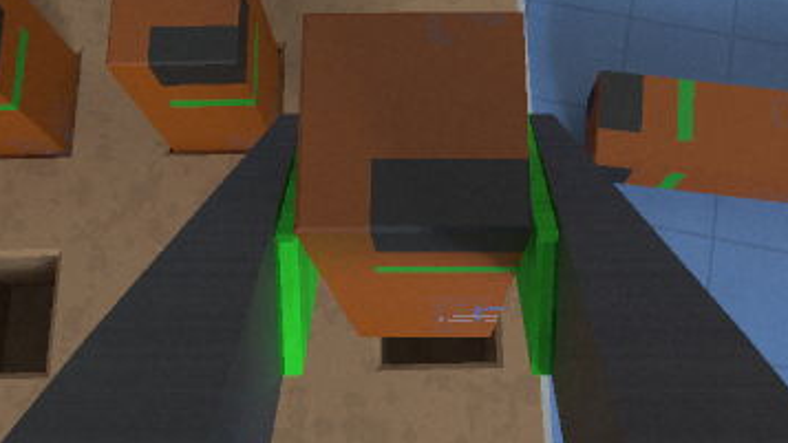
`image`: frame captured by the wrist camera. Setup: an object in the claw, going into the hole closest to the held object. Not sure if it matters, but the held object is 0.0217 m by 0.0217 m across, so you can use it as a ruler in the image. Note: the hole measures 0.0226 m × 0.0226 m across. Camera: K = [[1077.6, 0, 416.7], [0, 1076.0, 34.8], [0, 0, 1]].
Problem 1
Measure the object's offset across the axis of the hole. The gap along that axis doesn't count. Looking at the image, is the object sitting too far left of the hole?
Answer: Yes
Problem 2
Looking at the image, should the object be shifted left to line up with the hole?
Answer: No
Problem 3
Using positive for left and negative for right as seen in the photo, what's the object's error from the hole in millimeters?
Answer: +2.5 mm
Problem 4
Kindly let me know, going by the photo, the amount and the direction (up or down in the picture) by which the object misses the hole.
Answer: Up, 1.0 mm
